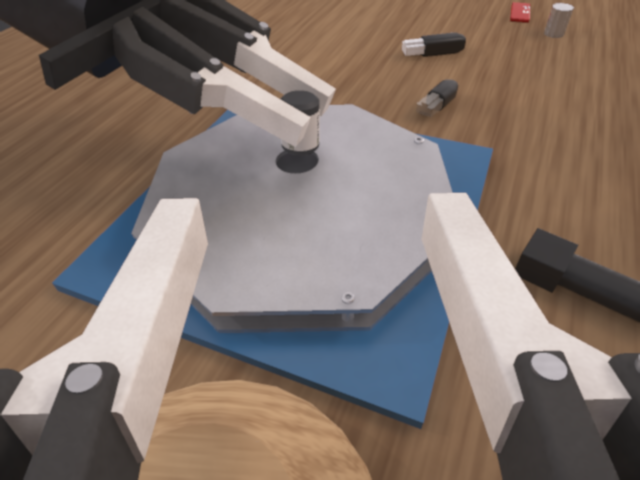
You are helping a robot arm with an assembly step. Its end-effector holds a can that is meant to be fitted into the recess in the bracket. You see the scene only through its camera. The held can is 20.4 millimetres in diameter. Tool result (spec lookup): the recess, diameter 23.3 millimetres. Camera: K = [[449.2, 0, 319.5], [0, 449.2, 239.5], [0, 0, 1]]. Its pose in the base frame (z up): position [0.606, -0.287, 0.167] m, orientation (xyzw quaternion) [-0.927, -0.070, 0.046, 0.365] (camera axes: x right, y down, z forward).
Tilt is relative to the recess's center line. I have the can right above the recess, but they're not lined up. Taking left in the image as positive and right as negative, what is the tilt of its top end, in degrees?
-3°

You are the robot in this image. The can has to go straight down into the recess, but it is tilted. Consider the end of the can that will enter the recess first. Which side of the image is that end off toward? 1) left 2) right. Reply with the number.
1

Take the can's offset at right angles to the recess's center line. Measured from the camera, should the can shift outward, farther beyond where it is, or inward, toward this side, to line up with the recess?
Inward

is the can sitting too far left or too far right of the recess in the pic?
too far right

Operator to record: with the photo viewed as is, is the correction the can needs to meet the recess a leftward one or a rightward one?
Leftward

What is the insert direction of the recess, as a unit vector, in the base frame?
[0.00, 0.00, -1.00]

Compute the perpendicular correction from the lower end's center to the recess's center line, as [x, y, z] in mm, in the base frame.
[-0.5, -7.4, 0.0]

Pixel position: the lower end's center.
(300,147)

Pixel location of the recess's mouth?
(297,160)

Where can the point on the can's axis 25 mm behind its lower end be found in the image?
(299,104)

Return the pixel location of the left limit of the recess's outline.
(275,161)

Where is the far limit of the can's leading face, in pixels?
(299,140)

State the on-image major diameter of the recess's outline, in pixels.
43 px

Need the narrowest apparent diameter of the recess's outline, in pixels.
26 px

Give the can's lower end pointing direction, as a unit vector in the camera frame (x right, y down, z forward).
[-0.01, 0.74, 0.67]

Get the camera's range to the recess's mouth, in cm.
24.4 cm

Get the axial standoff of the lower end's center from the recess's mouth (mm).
2.6 mm

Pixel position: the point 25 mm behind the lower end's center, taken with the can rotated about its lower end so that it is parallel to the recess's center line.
(297,106)
